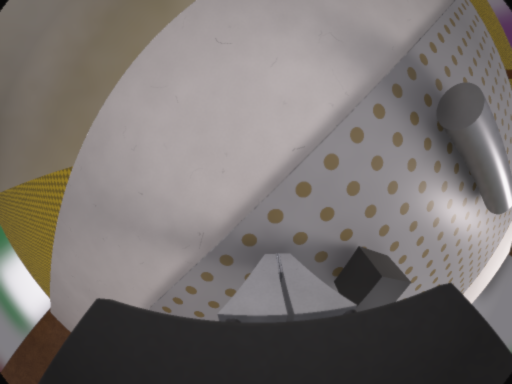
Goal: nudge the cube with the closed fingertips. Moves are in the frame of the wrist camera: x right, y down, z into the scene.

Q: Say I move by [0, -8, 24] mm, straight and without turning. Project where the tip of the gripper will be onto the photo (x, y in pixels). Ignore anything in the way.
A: [273, 239]

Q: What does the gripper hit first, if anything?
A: The table
